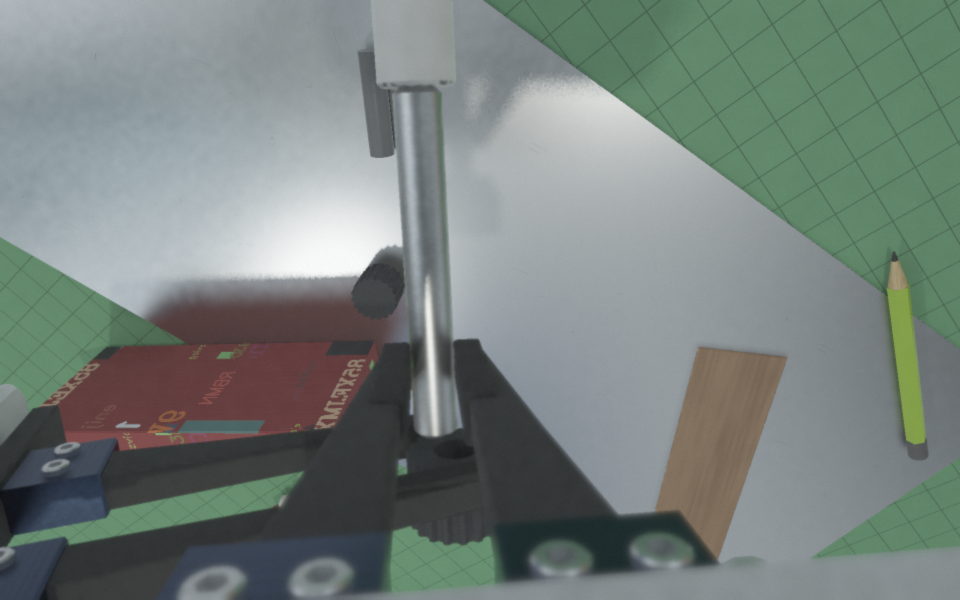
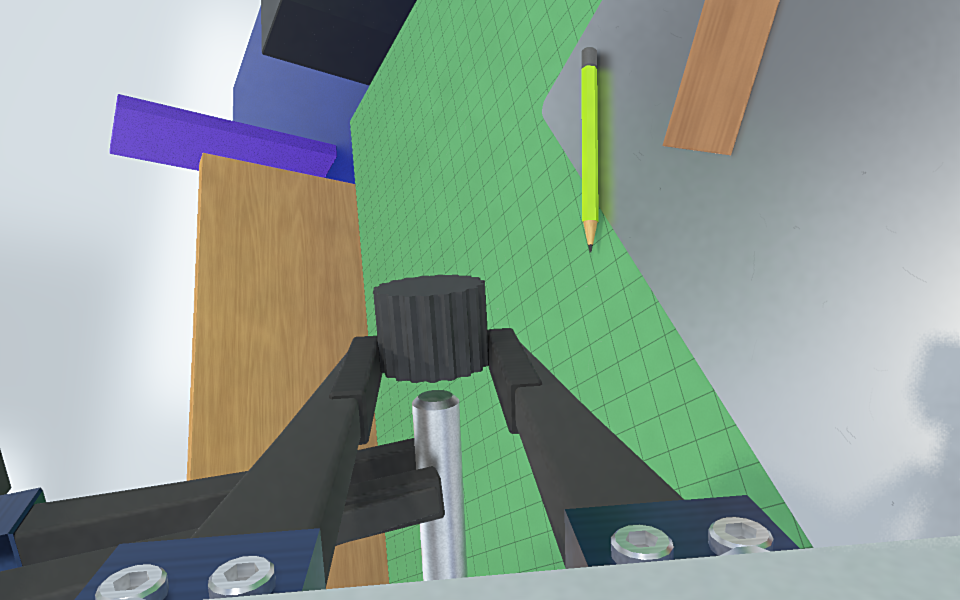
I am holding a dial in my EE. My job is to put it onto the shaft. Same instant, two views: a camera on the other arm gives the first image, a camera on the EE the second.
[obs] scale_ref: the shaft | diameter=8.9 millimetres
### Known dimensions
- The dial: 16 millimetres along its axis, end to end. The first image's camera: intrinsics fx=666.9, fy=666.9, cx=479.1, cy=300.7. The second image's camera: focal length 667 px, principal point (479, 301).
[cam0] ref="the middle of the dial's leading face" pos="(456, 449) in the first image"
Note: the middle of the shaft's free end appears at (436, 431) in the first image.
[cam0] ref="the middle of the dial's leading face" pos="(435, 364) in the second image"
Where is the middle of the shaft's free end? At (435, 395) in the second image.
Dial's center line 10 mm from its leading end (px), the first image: (458, 492)

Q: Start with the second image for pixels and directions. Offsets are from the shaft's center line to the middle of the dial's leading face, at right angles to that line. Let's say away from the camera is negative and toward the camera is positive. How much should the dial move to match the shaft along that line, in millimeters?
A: +4.0 mm

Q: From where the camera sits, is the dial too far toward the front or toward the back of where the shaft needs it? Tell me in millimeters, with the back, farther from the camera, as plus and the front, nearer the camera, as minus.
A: +4.0 mm
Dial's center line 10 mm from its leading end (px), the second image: (431, 314)
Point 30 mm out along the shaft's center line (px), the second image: (426, 236)
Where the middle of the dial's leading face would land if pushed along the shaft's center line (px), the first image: (455, 427)
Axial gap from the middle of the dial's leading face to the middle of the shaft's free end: 4.8 mm
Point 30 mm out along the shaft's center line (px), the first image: (443, 560)
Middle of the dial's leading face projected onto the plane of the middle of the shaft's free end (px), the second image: (436, 388)
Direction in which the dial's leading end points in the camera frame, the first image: [-0.04, -0.97, -0.23]

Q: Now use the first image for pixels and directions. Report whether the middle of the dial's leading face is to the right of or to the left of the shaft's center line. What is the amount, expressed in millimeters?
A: 3.8 mm right

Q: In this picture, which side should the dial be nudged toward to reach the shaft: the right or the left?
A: It should be nudged toward the left.

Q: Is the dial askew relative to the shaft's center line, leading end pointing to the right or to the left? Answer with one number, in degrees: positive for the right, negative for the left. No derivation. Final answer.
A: 0
